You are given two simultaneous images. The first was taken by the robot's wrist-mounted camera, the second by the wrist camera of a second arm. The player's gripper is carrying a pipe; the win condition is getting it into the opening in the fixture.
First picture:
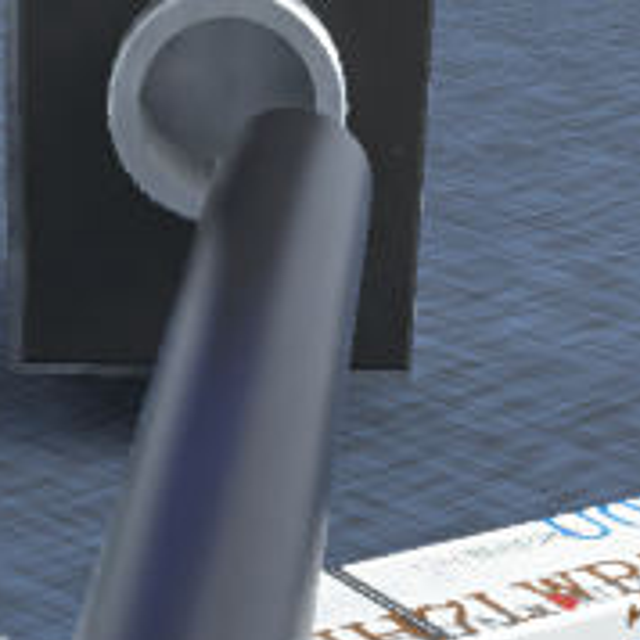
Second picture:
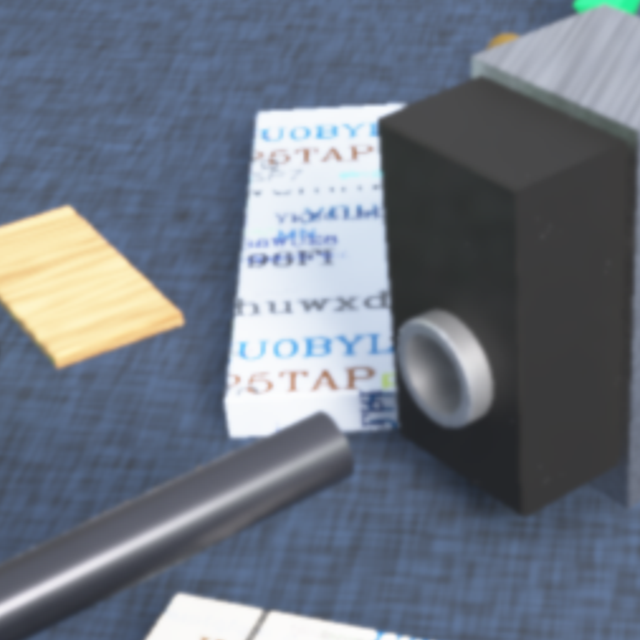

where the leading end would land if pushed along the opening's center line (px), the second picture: [449, 385]
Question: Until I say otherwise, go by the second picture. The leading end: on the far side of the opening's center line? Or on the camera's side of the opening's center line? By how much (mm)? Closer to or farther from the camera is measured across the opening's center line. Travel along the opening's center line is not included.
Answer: camera's side, 3.6 mm
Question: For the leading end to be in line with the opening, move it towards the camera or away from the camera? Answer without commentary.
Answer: away
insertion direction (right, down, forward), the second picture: [0.76, -0.43, 0.48]
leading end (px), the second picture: [334, 443]
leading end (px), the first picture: [291, 187]
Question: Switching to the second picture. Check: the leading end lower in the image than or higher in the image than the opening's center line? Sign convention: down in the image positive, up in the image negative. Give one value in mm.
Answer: 3.0
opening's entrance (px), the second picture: [433, 375]
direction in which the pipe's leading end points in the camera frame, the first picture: [0.09, -0.56, 0.83]
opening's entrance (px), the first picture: [227, 109]
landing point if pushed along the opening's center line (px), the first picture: [279, 110]
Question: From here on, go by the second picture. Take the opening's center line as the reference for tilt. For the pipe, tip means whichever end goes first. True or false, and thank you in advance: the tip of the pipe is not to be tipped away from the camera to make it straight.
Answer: False
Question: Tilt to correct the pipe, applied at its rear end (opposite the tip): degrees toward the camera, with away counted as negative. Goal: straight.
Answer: 7.8°
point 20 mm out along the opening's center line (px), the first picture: [232, 165]
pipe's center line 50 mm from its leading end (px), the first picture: [236, 443]
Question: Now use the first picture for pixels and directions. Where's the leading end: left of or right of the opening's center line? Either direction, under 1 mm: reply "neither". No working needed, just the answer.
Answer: right
